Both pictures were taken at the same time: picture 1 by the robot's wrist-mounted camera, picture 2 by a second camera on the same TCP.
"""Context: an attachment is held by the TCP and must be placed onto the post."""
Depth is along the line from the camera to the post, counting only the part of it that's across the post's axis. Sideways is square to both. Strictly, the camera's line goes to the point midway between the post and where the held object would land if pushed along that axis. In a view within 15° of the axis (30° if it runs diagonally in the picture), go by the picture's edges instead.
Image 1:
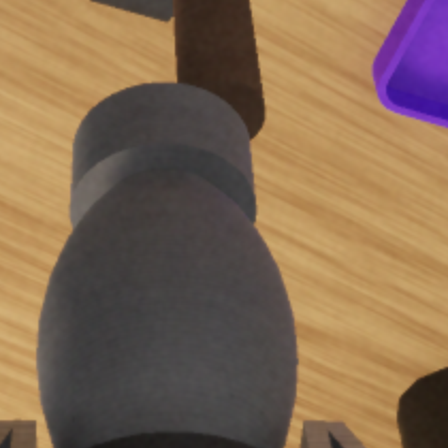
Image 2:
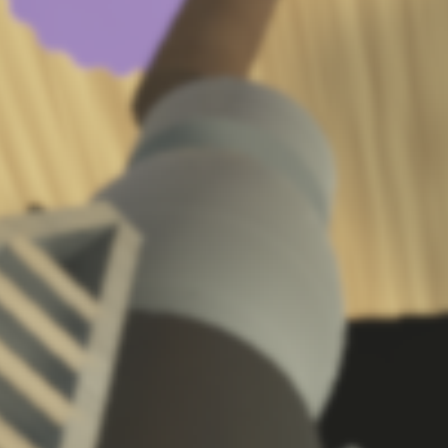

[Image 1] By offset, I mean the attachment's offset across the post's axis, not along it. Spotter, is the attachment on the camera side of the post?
No
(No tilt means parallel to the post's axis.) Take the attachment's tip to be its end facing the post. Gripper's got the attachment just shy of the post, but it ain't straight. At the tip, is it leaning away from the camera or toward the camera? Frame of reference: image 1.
Toward
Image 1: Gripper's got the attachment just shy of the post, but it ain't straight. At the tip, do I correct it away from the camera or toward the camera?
Away
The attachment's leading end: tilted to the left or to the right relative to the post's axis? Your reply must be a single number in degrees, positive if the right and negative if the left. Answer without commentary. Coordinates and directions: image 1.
1
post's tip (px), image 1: (222, 115)
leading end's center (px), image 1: (161, 150)
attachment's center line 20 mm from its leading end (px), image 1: (164, 276)
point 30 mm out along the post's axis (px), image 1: (240, 294)
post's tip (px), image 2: (180, 113)
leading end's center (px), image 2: (236, 171)
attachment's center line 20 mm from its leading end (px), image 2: (210, 264)
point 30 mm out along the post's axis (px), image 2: (111, 261)
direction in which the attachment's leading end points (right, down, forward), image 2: [-0.05, -0.58, 0.81]
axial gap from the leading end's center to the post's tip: 3.9 mm
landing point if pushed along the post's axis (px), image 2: (242, 153)
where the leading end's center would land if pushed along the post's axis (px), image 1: (160, 130)
